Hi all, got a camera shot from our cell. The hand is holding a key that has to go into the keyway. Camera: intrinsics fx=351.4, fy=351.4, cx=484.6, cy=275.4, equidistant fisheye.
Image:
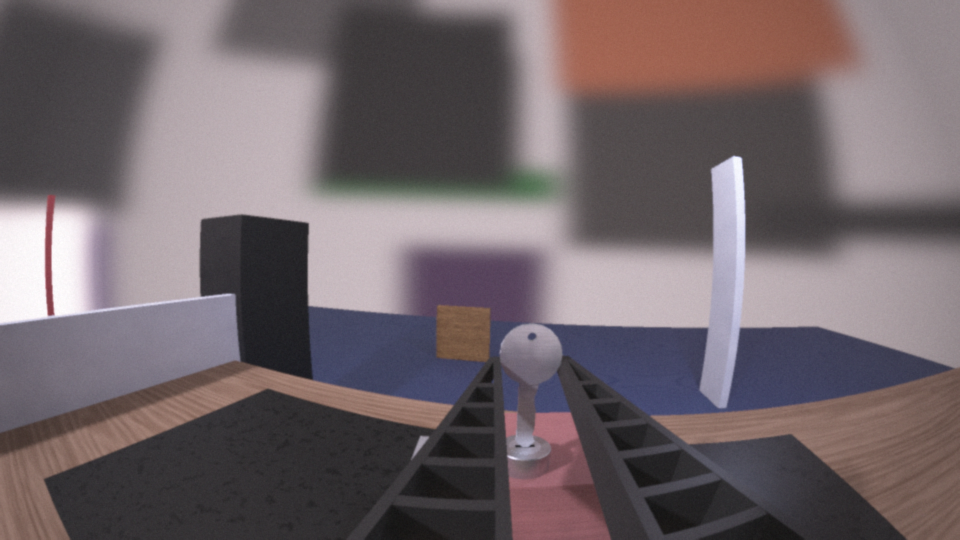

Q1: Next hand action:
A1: It's lined up and straight, so guide it straight in.
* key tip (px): (524, 445)
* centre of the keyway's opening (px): (524, 446)
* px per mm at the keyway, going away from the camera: 1.1
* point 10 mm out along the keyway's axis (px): (526, 427)
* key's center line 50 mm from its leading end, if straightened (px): (531, 343)
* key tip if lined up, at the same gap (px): (524, 445)
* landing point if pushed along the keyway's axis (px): (524, 446)
